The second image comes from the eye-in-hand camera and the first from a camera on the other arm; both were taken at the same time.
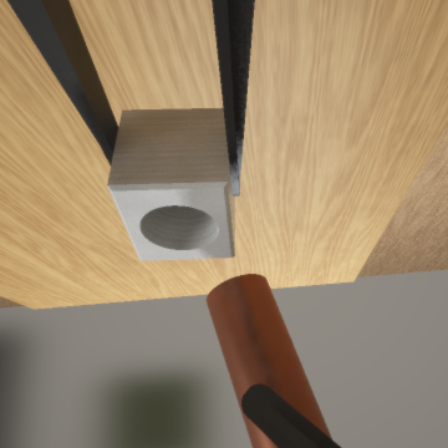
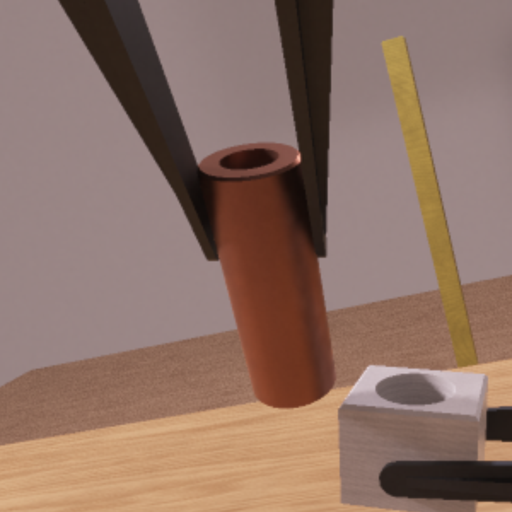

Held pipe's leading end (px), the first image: [237, 292]
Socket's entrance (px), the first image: [179, 229]
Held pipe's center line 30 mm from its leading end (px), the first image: [265, 368]
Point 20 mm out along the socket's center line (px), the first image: [175, 285]
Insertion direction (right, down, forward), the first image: [-0.05, -0.83, 0.56]
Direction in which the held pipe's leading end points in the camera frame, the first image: [-0.35, -0.78, 0.52]
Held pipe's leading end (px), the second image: [294, 380]
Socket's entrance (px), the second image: [415, 388]
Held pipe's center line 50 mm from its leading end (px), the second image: [261, 218]
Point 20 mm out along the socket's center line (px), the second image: [416, 324]
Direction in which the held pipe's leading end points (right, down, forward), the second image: [0.06, 0.82, 0.57]
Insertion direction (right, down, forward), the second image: [-0.01, 0.95, 0.30]
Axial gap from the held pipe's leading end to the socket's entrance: 6 mm
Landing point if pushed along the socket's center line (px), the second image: [296, 401]
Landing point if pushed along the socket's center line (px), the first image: [237, 276]
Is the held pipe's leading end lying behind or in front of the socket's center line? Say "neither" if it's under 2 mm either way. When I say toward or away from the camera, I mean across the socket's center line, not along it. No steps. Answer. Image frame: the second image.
In front
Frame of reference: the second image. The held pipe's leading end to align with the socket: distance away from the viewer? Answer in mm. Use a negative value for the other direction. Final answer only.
7
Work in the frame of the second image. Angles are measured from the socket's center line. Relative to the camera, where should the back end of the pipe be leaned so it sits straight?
Away from the camera
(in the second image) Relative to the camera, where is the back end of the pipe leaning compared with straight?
Toward the camera
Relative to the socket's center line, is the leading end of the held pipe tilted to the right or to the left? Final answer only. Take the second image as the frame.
Right
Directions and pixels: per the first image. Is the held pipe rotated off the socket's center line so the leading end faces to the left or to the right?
Left
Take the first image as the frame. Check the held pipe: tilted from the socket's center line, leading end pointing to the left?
Yes
